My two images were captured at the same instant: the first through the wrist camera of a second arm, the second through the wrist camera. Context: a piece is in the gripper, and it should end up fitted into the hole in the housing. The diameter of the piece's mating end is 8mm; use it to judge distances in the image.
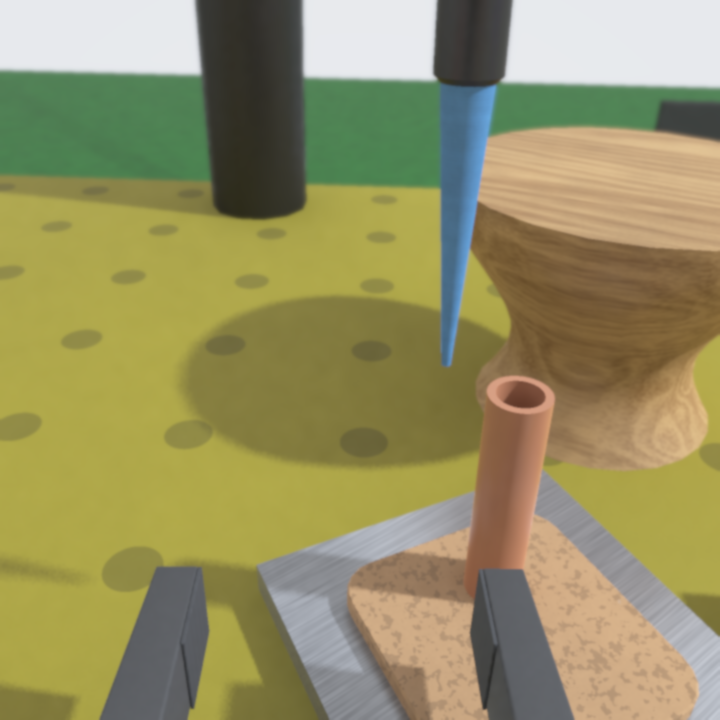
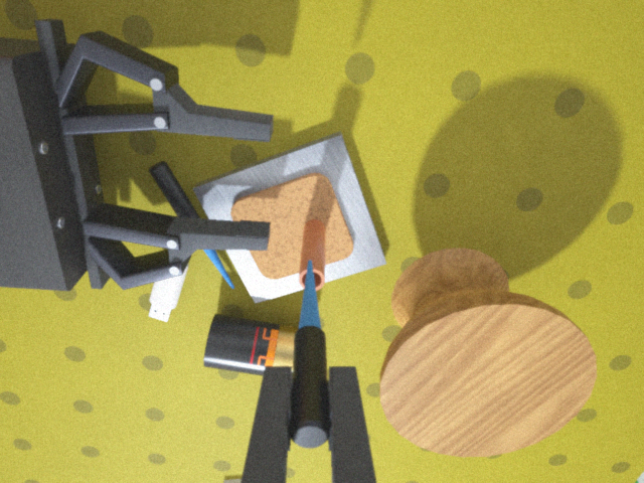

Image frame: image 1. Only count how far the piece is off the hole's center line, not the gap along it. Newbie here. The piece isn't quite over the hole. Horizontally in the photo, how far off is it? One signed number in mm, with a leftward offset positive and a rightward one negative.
+13.6 mm
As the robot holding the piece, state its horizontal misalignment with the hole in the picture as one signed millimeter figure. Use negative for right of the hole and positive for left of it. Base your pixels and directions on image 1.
+13.6 mm
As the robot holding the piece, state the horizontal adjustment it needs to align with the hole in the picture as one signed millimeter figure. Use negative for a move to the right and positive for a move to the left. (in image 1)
-13.6 mm
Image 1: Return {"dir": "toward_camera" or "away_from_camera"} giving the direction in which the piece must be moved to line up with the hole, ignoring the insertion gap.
{"dir": "away_from_camera"}
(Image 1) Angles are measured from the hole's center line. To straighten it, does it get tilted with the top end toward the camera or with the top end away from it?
Top toward
